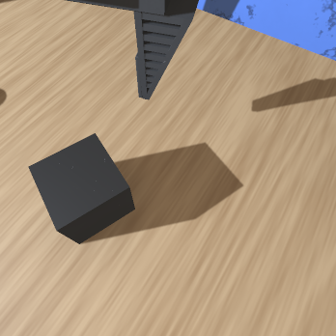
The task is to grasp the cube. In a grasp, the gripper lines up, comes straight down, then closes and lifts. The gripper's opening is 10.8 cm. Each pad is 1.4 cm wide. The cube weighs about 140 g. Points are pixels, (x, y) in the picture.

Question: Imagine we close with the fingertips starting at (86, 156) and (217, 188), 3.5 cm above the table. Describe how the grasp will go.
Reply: A finger hits the cube on the way in.
